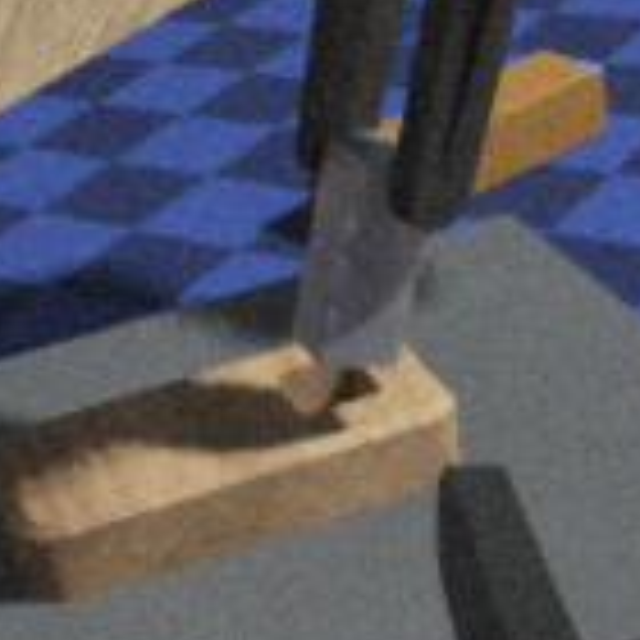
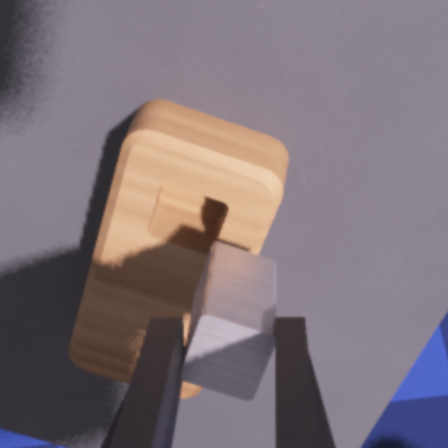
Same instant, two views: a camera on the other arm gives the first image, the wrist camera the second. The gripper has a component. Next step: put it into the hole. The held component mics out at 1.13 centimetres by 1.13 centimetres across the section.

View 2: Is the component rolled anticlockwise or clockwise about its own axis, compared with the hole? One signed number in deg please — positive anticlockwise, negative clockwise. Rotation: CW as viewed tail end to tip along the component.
-0.4
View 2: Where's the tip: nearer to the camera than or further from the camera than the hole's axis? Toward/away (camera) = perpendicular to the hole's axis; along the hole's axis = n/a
Further
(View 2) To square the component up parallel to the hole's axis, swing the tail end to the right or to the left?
Left
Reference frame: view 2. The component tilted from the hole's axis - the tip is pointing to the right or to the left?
Left
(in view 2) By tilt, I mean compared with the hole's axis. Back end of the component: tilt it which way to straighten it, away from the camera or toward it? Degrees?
Away from the camera, 17.6°
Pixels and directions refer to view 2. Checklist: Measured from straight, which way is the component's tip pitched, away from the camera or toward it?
The tip is pitched 17.6° away from the camera.
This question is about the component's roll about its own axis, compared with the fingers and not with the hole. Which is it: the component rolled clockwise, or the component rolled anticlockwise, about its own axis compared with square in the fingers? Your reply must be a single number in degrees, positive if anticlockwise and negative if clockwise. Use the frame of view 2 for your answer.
-19.7
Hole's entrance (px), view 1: (326, 383)
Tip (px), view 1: (344, 349)
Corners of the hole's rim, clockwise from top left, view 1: (270, 376), (350, 352), (385, 391), (301, 417)
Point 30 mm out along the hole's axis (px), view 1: (301, 189)
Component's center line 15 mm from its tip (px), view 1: (365, 243)
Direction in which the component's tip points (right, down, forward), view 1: [-0.14, 0.89, 0.44]
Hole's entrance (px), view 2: (187, 220)
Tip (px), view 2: (234, 279)
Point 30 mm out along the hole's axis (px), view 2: (153, 336)
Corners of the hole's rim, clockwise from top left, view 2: (162, 181), (231, 204), (211, 256), (145, 234)
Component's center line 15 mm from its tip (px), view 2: (231, 318)
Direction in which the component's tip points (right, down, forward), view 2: [0.00, -0.41, 0.91]
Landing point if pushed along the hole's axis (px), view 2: (243, 240)
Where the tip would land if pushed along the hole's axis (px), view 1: (352, 419)
